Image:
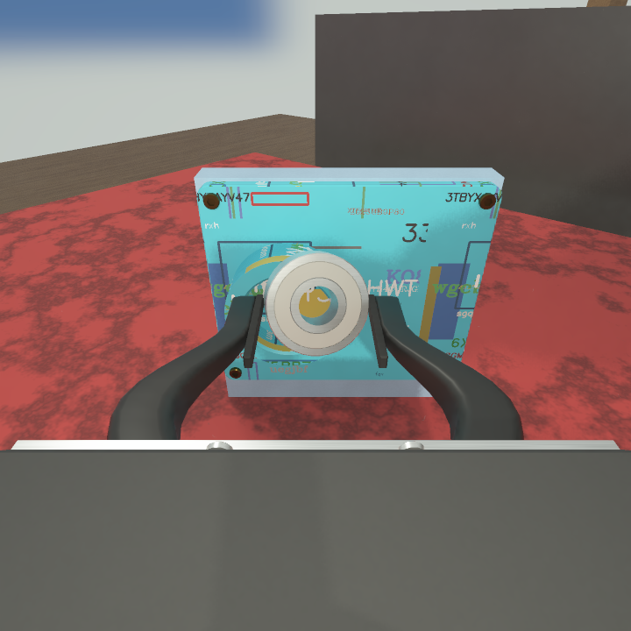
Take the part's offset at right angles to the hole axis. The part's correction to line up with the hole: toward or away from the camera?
Away

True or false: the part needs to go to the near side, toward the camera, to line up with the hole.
False

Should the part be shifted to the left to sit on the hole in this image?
Yes

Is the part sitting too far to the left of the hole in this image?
No

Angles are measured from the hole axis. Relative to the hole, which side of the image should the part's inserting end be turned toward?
Right

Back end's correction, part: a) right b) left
b

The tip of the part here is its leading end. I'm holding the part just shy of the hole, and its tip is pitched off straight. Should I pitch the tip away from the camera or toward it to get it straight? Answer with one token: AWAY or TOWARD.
TOWARD

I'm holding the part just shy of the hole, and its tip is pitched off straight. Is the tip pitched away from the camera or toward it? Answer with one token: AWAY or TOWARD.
AWAY

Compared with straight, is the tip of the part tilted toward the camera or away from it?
The tip is tilted 21.8° away from the camera.
